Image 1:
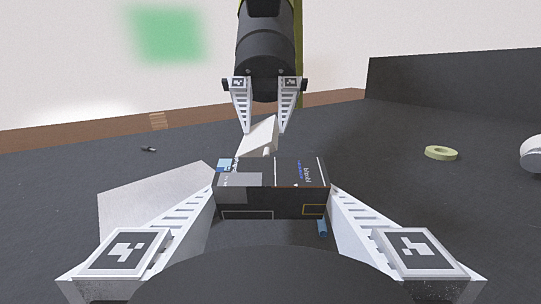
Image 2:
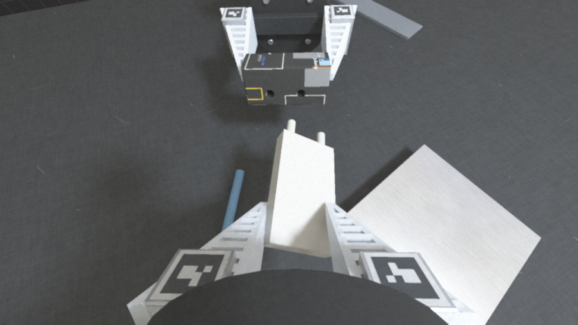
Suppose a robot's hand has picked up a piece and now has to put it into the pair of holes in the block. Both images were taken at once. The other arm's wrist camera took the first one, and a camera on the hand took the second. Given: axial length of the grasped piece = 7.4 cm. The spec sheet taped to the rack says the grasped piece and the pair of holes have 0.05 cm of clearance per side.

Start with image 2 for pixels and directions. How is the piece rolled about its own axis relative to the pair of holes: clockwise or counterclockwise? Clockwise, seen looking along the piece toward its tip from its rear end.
clockwise

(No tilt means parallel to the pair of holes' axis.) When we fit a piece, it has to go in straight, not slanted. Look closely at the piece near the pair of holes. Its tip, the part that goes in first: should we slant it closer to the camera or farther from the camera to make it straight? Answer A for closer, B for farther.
B

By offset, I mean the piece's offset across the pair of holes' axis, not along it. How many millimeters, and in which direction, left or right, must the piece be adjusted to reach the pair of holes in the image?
14.2 mm, left

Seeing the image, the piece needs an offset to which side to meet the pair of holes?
The left

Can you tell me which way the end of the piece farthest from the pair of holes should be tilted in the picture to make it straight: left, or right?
Right

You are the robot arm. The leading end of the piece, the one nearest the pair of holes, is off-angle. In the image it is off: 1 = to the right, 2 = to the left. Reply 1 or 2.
1

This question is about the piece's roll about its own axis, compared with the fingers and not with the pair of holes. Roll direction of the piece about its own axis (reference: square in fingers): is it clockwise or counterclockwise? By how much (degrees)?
28° clockwise

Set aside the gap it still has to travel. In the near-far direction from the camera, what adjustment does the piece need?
Move it nearer the camera.

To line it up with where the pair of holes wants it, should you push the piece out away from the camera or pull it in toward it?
Pull in
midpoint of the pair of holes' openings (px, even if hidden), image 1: (272, 179)
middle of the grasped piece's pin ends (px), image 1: (253, 162)
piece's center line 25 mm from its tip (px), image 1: (257, 146)
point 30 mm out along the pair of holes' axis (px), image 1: (272, 149)
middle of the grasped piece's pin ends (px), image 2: (306, 127)
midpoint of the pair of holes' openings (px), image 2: (285, 94)
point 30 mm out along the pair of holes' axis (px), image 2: (283, 121)
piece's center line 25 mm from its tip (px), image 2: (304, 160)
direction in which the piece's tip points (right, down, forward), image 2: [0.08, -0.84, 0.54]
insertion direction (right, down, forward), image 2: [0.02, -0.74, 0.67]
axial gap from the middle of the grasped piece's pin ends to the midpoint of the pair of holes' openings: 0.0252 m
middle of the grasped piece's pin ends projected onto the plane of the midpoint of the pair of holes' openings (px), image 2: (305, 105)
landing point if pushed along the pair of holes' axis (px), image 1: (250, 189)

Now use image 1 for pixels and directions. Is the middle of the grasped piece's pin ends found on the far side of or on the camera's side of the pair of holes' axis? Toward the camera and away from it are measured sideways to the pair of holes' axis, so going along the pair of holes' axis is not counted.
far side
